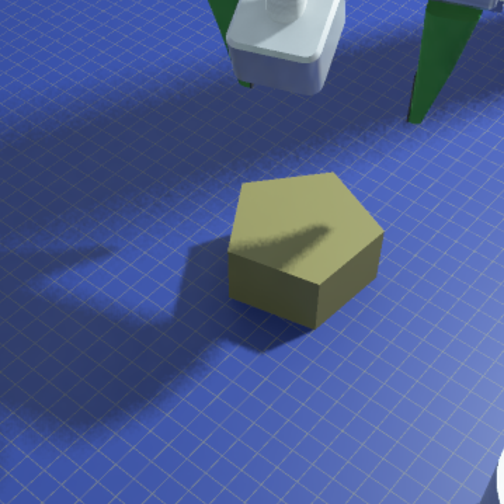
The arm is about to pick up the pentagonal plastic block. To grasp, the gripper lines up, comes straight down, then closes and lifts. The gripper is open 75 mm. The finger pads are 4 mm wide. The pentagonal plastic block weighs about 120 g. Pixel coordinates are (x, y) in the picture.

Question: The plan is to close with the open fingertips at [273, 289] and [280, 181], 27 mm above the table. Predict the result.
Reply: It's held firmly, and lifts cleanly.
